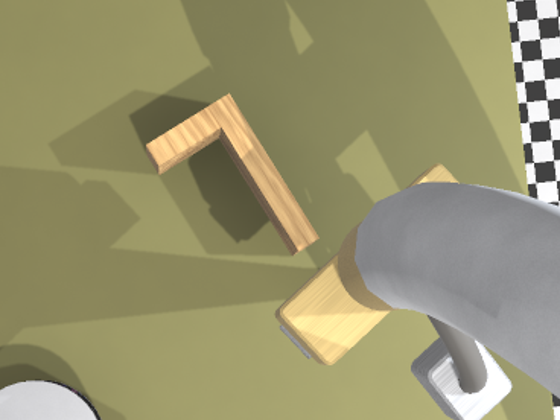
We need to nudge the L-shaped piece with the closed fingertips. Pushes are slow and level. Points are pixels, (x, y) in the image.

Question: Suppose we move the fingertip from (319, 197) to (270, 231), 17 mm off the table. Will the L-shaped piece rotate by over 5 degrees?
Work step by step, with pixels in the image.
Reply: In the image, it goes mostly left.
The center of mass is at (237, 166).
The push's line passes below the center of mass.
Pushing left, below the center of mass, turns it clockwise.
Answer: Yes
